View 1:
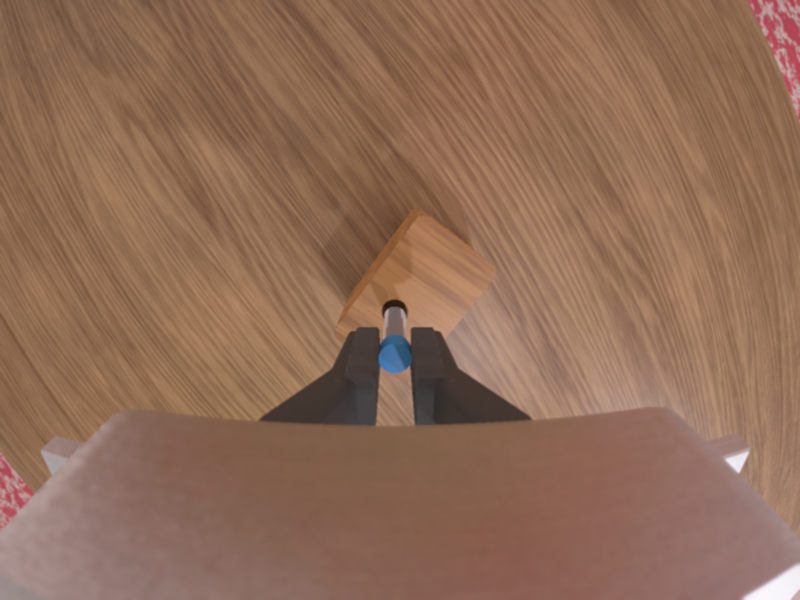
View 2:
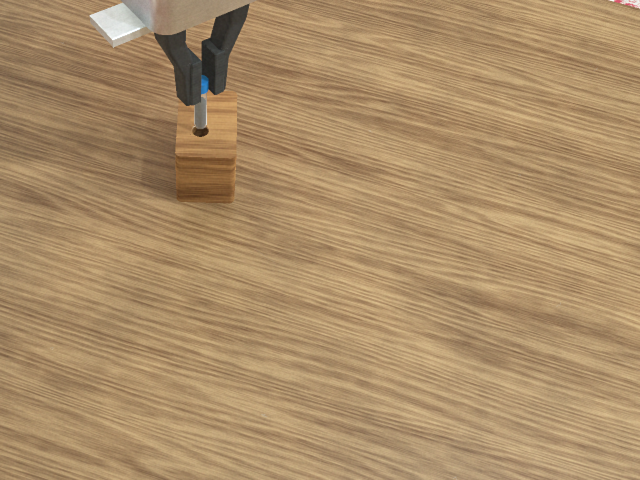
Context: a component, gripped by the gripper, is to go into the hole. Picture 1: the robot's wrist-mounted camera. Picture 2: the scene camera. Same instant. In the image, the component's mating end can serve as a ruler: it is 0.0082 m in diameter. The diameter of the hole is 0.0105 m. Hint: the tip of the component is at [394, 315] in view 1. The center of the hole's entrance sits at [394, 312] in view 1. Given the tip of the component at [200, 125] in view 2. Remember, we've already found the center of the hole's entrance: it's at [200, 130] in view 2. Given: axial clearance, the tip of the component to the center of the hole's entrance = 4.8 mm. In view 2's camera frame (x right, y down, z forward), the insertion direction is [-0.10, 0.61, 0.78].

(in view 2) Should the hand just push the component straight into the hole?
Yes. It's lined up and straight, so push it straight in.
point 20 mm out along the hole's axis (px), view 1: [394, 330]
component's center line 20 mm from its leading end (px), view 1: [395, 335]
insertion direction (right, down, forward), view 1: [0.00, -0.27, 0.96]
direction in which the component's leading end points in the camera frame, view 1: [0.00, -0.27, 0.96]
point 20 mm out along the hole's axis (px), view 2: [200, 108]
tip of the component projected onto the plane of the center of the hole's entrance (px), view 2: [200, 130]
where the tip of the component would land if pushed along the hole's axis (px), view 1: [394, 312]

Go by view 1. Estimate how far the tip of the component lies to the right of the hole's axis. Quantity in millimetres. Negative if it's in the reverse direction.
0
